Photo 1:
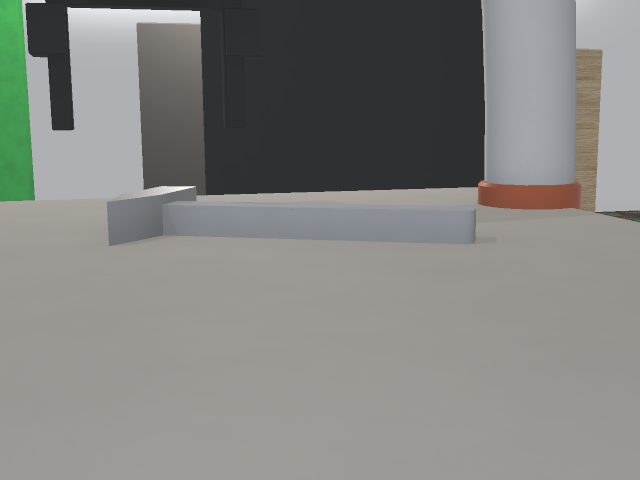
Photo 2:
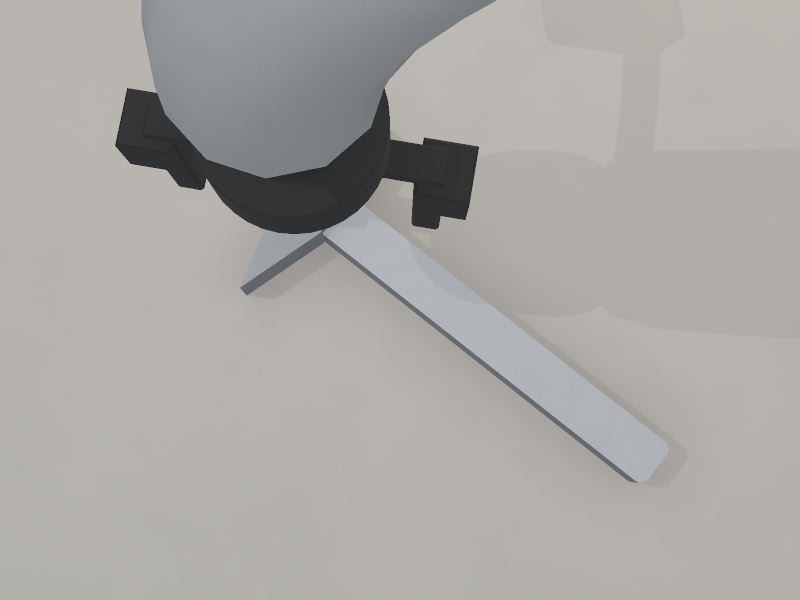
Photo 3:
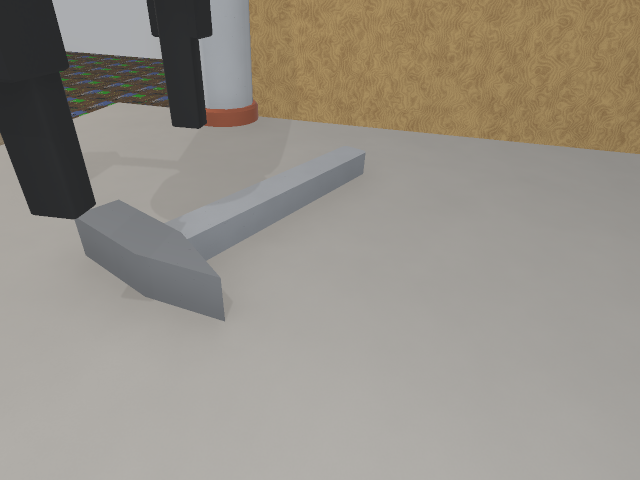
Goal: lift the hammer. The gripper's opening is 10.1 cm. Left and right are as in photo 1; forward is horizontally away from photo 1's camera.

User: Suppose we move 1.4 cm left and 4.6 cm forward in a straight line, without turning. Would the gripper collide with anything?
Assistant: No.
